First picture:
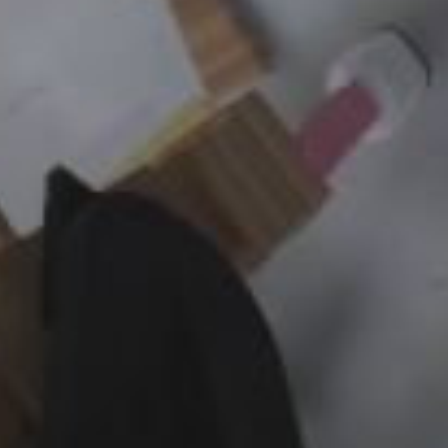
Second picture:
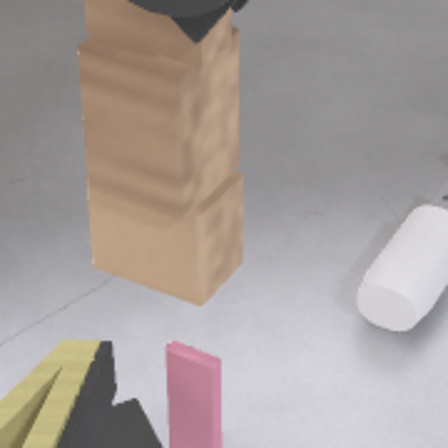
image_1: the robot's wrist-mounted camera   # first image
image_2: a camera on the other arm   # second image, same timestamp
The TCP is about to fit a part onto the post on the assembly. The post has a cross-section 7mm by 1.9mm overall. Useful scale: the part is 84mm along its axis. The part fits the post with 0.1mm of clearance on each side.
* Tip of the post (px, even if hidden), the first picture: (302, 160)
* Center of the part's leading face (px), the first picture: (261, 163)
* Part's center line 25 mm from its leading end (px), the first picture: (183, 231)
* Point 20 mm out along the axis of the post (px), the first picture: (254, 207)
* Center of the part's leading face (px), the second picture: (168, 265)
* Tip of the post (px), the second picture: (192, 351)
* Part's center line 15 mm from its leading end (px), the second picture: (163, 152)
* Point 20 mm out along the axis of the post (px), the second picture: (188, 208)
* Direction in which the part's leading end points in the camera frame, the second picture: [-0.07, 0.84, 0.54]
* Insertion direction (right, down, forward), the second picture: [-0.07, 0.84, 0.54]
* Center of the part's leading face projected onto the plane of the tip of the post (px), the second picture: (171, 342)
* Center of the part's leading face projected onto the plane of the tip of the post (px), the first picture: (287, 140)
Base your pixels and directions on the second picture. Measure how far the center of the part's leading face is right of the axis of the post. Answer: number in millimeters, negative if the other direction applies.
-2.4
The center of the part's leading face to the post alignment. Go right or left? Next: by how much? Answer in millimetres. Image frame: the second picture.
2.4 mm right
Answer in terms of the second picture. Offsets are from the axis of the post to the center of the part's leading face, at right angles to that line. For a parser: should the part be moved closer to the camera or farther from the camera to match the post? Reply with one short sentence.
It should be moved closer to the camera.
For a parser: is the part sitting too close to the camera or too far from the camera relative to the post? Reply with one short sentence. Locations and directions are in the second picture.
It is too far from the camera.
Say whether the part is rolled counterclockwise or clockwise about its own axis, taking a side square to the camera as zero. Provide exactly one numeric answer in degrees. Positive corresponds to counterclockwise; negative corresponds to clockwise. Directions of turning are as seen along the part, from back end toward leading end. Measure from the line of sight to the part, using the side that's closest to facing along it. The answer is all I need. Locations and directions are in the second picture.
-34
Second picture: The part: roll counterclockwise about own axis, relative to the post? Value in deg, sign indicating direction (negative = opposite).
1
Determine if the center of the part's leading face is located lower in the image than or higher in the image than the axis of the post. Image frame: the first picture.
Higher
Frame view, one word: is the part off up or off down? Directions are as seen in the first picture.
up
